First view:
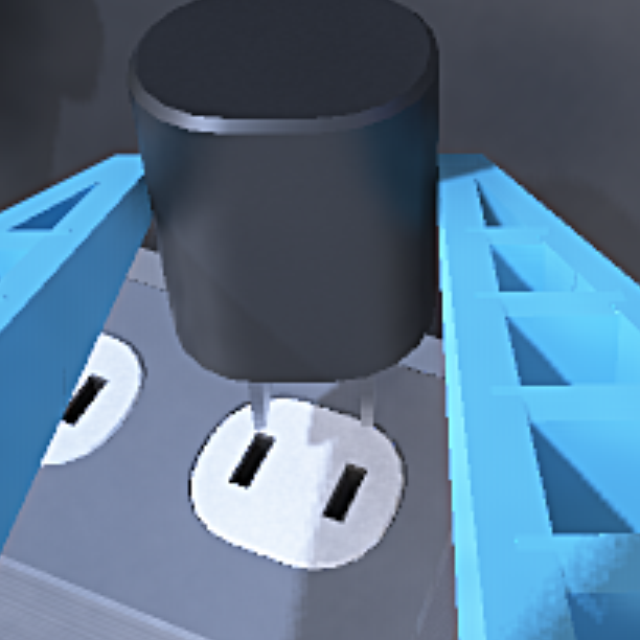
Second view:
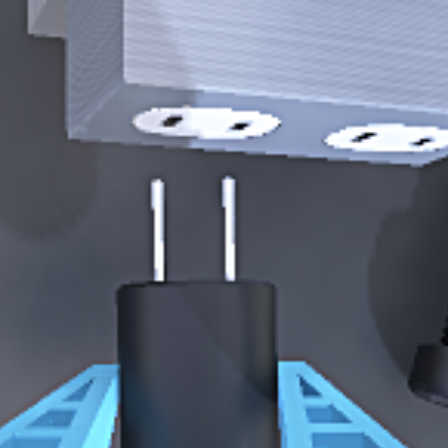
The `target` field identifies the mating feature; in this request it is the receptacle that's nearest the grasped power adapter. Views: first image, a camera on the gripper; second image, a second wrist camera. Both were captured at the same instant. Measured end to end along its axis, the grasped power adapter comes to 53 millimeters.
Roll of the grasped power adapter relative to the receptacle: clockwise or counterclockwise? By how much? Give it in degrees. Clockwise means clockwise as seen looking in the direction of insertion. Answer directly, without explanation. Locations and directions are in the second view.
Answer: counterclockwise, 21°
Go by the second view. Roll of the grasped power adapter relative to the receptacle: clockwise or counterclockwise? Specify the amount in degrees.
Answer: counterclockwise, 21°
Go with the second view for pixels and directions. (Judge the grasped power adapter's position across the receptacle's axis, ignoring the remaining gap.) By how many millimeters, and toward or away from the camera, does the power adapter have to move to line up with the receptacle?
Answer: 2.8 mm toward the camera.
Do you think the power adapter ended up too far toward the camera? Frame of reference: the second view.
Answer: No
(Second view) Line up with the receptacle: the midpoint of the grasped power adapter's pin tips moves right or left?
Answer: right
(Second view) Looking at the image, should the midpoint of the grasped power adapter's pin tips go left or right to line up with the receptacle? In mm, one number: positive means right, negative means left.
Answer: 2.3
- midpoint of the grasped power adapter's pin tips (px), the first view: x=316, y=407
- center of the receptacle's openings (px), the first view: x=298, y=475
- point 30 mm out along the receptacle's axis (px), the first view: x=285, y=312
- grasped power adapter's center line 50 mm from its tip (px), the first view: x=287, y=76
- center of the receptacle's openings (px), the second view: x=205, y=124
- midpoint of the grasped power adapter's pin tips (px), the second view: x=193, y=181
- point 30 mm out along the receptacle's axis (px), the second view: x=207, y=292
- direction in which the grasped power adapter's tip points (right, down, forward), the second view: [-0.02, -1.00, -0.03]
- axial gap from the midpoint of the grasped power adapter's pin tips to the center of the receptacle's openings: 9.8 mm
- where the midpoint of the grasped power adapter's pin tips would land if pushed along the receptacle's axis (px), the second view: x=193, y=127
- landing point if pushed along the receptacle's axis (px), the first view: x=319, y=455
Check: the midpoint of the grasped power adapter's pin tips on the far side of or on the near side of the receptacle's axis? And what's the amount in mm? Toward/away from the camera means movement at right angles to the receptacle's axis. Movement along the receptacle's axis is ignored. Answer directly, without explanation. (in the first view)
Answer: far side, 2.4 mm
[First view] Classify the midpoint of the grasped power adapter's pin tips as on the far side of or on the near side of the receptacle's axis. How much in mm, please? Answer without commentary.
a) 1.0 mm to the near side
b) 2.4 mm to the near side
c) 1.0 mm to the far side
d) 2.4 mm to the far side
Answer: d
